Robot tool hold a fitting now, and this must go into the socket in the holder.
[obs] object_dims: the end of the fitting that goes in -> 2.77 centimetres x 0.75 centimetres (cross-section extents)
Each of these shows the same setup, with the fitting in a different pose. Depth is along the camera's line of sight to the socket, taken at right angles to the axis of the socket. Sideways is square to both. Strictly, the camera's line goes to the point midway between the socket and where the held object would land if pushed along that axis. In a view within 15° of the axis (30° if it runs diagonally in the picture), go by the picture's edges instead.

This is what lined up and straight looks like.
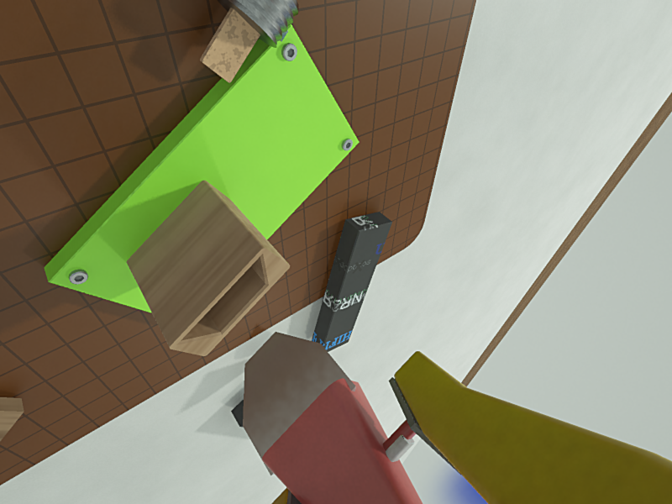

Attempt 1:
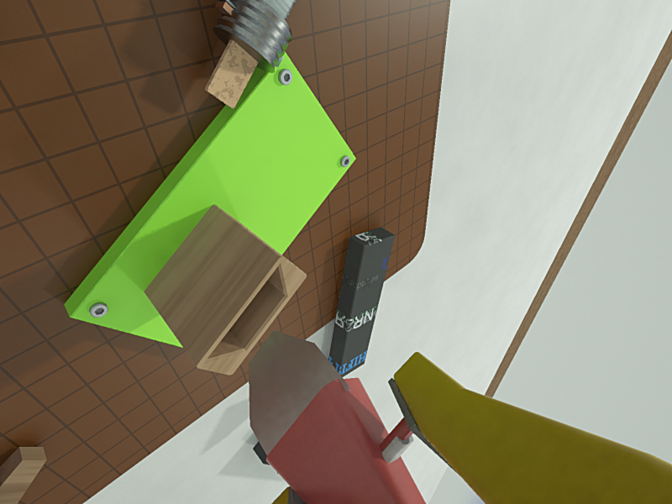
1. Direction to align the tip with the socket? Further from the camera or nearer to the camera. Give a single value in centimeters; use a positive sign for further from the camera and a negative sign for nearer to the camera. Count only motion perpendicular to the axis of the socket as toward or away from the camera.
+0.34
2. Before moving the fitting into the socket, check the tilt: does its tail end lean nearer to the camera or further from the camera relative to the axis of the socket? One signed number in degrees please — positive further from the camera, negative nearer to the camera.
+5
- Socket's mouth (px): (255, 318)
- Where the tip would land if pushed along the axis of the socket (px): (241, 321)

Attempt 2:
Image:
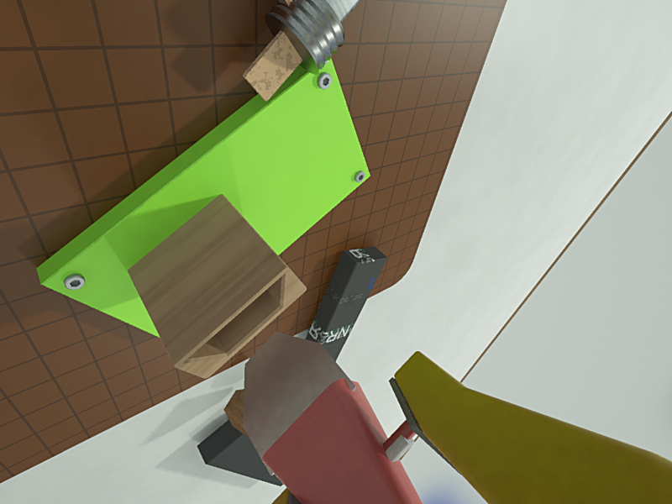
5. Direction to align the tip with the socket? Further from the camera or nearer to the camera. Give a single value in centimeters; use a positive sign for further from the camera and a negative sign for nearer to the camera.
-0.10
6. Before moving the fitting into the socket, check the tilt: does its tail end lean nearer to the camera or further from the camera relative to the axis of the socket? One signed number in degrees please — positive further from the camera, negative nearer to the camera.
0
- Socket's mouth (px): (245, 324)
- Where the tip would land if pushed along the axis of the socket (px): (247, 326)

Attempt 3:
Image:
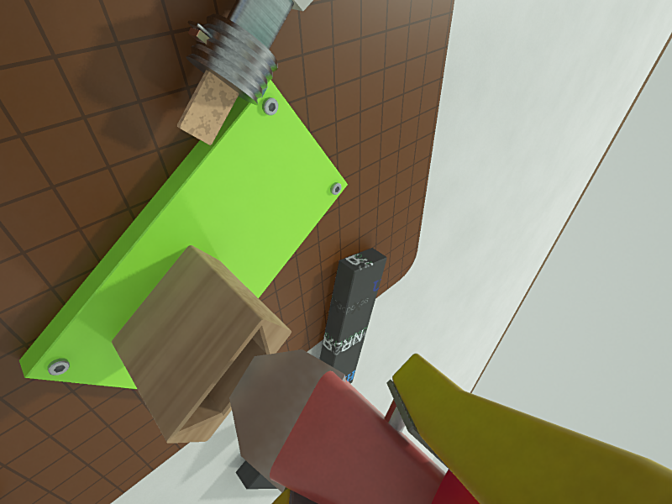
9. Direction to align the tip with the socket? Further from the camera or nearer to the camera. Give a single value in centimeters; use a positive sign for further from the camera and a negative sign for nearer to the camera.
+0.12
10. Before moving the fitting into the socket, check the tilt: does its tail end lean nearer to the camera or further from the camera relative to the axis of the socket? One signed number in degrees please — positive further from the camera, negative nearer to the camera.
-5
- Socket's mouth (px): (233, 383)
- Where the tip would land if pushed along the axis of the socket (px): (241, 373)

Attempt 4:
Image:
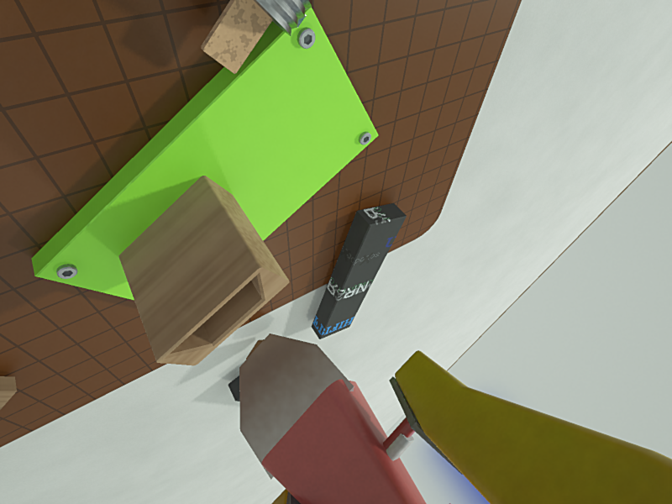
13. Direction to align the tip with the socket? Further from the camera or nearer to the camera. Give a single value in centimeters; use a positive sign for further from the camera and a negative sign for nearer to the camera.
-0.06
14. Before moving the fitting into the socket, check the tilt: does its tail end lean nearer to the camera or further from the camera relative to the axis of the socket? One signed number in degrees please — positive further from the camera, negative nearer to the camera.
-5
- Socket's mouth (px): (225, 320)
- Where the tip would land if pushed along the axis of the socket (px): (238, 314)

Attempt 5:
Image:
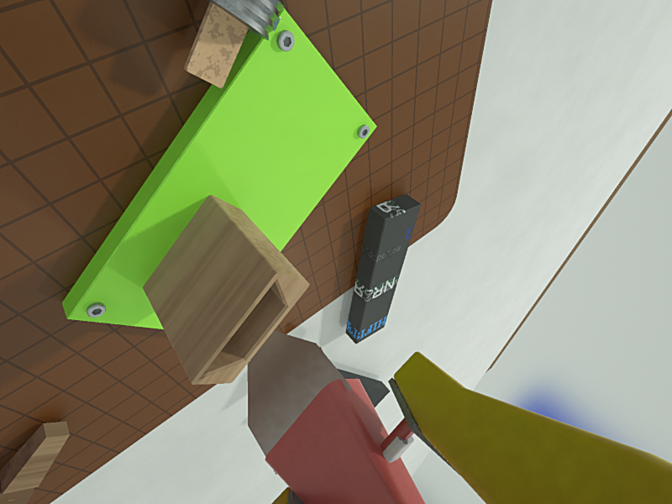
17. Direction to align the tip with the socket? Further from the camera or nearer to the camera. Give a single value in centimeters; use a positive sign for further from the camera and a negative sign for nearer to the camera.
-0.05
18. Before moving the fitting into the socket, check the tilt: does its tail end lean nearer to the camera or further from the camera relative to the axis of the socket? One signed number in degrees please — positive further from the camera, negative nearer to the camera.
0
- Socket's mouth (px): (252, 332)
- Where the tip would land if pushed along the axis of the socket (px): (254, 332)

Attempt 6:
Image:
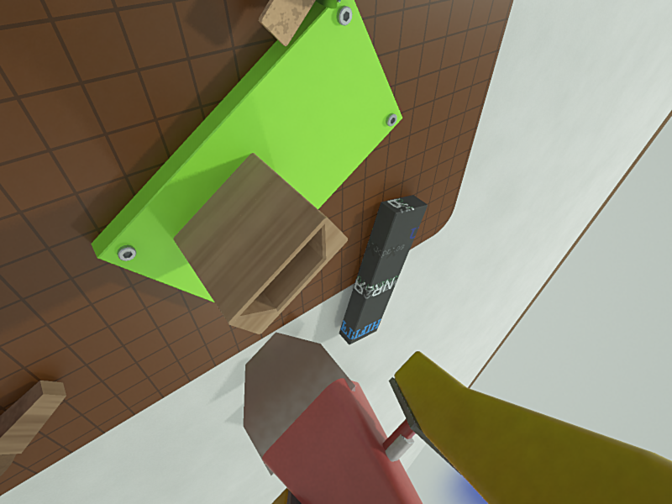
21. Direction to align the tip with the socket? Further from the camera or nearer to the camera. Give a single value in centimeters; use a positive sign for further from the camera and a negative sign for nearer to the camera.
-0.52
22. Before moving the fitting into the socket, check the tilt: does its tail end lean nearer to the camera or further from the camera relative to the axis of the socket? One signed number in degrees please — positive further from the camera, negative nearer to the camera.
0
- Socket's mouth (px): (291, 279)
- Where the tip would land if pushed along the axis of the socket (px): (248, 326)

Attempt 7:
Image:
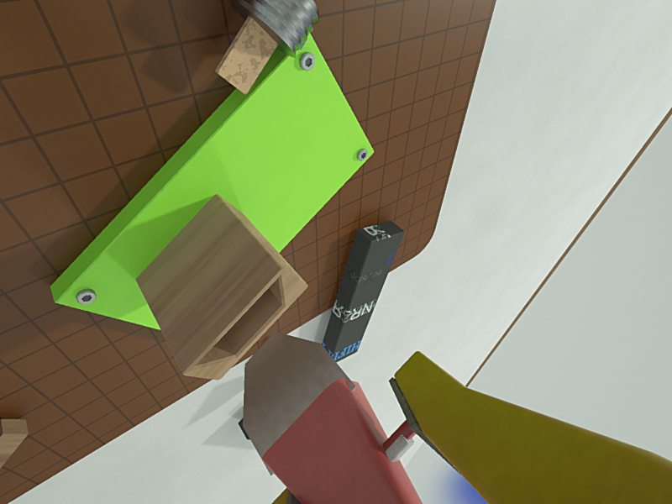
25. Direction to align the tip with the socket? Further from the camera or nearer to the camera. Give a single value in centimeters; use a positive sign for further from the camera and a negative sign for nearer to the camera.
+0.01
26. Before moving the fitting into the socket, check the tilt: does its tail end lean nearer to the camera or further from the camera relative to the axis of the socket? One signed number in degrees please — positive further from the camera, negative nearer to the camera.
0
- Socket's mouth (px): (248, 327)
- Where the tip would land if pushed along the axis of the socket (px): (248, 327)
